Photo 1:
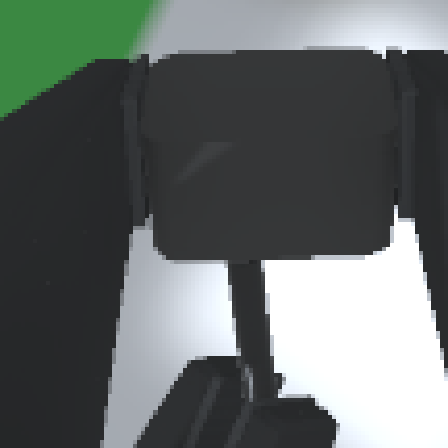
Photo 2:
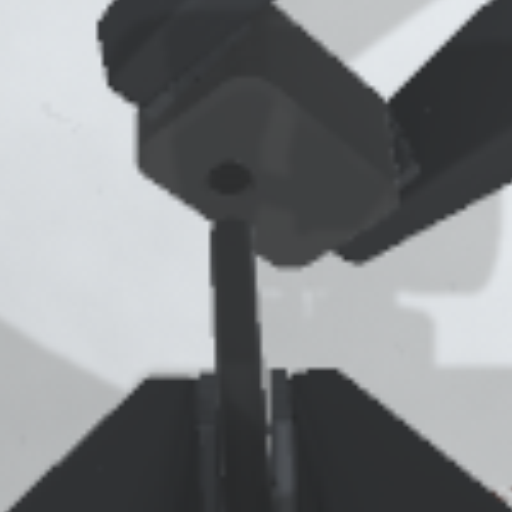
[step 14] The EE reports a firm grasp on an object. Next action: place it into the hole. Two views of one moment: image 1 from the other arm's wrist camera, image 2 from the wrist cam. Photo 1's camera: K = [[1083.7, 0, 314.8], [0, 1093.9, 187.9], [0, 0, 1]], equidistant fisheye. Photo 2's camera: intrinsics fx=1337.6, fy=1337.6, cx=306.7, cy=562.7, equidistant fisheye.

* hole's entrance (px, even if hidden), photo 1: [242, 200]
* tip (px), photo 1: [243, 252]
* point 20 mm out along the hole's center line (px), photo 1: [247, 302]
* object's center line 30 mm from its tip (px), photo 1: [259, 387]
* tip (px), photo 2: [230, 233]
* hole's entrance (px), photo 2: [229, 181]
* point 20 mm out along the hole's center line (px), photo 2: [233, 292]
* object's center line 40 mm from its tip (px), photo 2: [248, 501]
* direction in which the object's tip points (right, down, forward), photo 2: [-0.08, -0.88, 0.47]
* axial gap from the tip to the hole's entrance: 10 mm
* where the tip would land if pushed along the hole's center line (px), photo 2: [229, 181]
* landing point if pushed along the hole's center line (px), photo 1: [241, 200]
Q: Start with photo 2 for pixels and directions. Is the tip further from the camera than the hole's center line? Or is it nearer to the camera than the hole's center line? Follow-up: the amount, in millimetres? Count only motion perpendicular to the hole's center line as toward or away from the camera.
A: 0 mm
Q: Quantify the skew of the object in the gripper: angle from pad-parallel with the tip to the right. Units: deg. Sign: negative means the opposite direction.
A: -1
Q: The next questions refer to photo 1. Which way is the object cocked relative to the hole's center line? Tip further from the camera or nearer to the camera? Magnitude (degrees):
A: nearer, 1°
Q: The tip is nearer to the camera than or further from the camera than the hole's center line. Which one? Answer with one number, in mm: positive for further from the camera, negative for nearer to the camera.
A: 0
